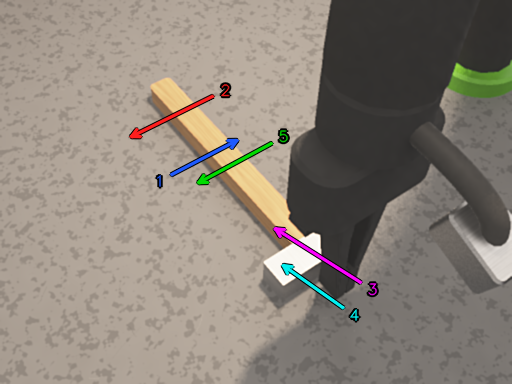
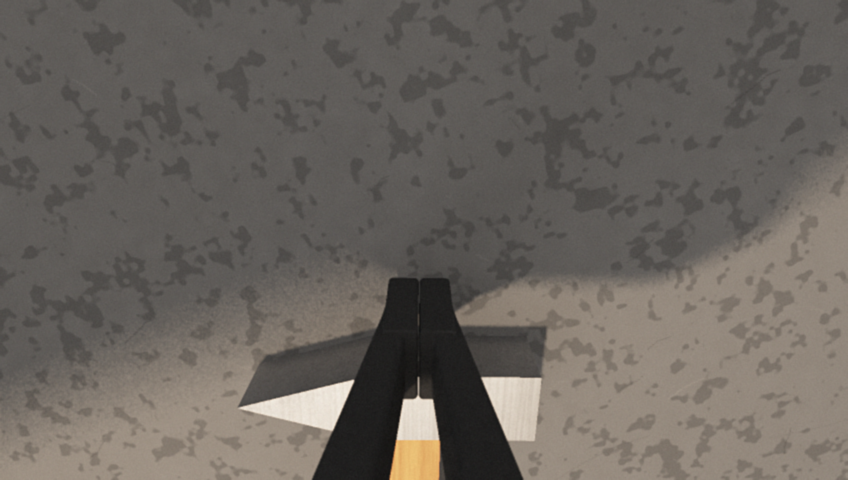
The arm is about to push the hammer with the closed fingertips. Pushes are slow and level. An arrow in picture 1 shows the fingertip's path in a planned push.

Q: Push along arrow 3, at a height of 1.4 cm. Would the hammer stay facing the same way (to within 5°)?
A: Yes.
